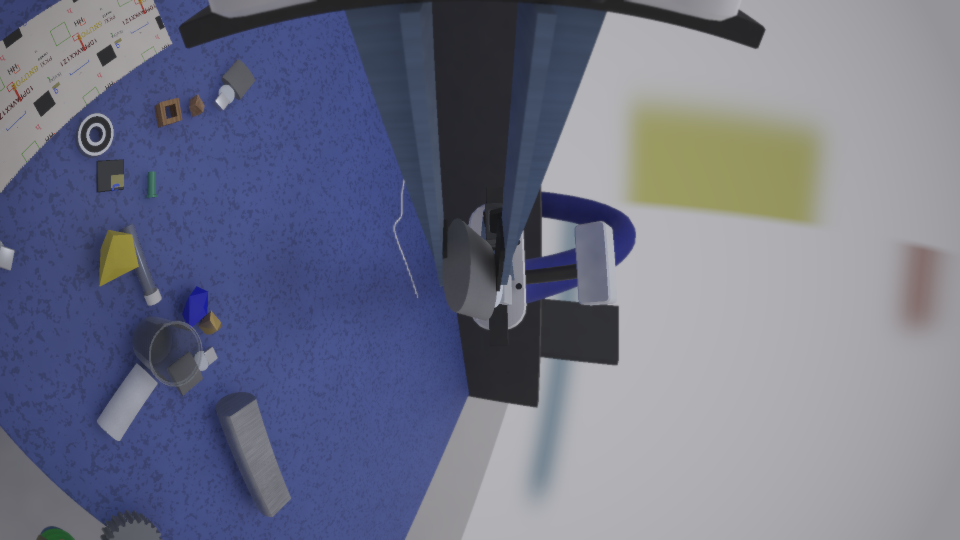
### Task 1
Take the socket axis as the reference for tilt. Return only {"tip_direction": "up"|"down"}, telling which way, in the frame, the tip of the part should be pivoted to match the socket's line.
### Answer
{"tip_direction": "up"}

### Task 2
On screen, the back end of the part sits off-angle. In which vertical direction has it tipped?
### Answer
Up

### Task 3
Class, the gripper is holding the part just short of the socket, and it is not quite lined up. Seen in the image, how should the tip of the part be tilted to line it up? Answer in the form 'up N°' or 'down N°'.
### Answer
up 5°

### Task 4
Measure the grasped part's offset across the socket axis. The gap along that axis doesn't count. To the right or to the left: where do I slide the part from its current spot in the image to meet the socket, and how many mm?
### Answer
To the left, 2 mm

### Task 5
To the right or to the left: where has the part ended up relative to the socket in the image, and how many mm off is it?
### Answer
To the right, 2 mm

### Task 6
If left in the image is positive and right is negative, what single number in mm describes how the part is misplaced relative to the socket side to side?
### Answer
-2 mm

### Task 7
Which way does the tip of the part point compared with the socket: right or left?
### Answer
Right

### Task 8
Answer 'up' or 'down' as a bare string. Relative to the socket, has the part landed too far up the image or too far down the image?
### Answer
down

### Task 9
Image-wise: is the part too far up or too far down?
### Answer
Too far down
